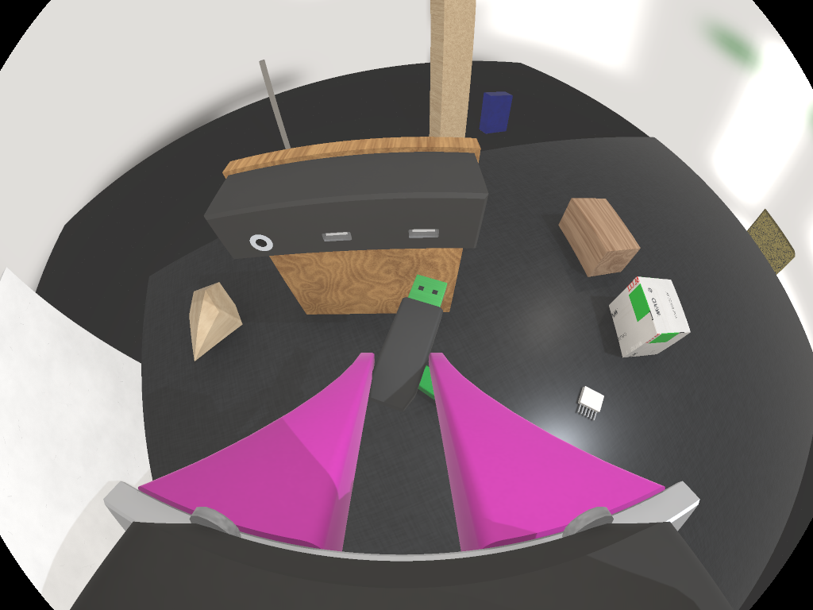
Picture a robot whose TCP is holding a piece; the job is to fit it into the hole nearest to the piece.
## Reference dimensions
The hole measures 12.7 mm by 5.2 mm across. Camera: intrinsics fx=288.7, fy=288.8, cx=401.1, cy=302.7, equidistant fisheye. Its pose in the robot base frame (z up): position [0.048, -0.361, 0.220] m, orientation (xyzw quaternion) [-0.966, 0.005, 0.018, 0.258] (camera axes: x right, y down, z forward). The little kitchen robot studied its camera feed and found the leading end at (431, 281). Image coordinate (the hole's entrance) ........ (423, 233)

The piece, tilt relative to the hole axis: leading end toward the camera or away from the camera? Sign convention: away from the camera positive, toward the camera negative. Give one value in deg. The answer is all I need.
4
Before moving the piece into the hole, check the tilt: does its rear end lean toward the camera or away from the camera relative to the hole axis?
toward
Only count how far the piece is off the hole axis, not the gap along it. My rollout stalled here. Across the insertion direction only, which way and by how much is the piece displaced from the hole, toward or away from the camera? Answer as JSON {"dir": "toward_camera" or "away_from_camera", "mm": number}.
{"dir": "away_from_camera", "mm": 2.4}
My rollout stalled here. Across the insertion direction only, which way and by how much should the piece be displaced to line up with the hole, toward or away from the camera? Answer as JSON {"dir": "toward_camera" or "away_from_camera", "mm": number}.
{"dir": "toward_camera", "mm": 2.4}
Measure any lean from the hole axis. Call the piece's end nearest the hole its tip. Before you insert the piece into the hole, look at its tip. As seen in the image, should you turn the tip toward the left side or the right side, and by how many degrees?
The left side, 19 degrees
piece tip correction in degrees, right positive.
-19
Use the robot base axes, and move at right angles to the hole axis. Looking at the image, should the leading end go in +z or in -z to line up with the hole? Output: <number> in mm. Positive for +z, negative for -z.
2.3
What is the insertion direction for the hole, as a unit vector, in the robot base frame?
[0.00, 1.00, 0.00]
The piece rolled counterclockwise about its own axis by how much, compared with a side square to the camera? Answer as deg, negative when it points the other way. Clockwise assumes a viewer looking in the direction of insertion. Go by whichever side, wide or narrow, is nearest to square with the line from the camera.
6
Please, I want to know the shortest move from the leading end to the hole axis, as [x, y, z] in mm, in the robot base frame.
[-2.0, 0.0, 2.3]
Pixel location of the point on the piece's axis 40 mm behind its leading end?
(396, 378)
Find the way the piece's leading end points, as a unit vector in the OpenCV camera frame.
[0.33, -0.81, 0.49]
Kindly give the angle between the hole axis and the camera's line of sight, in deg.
46°
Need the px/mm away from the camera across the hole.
1.6
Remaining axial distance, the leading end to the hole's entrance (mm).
23.1 mm
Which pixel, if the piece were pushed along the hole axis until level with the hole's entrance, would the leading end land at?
(428, 237)
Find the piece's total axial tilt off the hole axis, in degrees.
19°
